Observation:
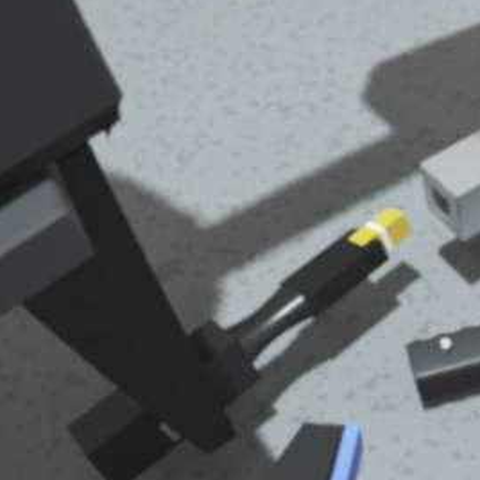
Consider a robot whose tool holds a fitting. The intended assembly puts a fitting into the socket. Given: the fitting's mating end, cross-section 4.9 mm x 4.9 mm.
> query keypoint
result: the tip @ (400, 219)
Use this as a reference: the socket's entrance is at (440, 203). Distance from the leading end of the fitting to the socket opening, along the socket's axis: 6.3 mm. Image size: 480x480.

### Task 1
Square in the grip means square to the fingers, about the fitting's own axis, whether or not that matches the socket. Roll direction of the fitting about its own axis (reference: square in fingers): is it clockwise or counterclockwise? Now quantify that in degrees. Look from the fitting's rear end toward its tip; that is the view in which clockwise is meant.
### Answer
Can't tell exactly from this view: probably between 18.0° clockwise and 17.0° counterclockwise. I'd look again from closer, or from another side.
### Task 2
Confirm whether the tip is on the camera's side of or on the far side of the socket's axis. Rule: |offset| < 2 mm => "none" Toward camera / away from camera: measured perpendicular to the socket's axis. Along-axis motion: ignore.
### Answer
far side
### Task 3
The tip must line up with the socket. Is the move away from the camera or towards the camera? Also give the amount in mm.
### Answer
7.6 mm towards
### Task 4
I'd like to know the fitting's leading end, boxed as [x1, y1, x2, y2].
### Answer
[389, 207, 412, 232]
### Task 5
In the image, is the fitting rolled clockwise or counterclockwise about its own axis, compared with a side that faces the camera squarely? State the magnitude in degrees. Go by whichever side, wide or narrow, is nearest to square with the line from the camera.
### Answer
Hard to tell from this view: somewhere between 56.0° clockwise and 22.0° clockwise. A closer look or another angle would help.
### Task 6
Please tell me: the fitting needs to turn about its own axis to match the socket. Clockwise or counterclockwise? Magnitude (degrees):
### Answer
Can't tell exactly from this view: probably between 32.0° clockwise and 3.0° counterclockwise. A closer look or another angle would help.
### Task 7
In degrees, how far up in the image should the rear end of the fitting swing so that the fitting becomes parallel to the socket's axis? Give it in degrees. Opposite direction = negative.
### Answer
7.6
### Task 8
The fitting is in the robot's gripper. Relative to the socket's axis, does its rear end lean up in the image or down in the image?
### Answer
down
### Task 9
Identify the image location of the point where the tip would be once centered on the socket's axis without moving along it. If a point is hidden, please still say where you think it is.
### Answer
(414, 218)
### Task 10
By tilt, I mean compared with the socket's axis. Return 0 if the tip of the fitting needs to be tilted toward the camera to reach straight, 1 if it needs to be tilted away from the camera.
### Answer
0
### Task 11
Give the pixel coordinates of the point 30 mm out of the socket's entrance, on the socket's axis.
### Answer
(309, 278)
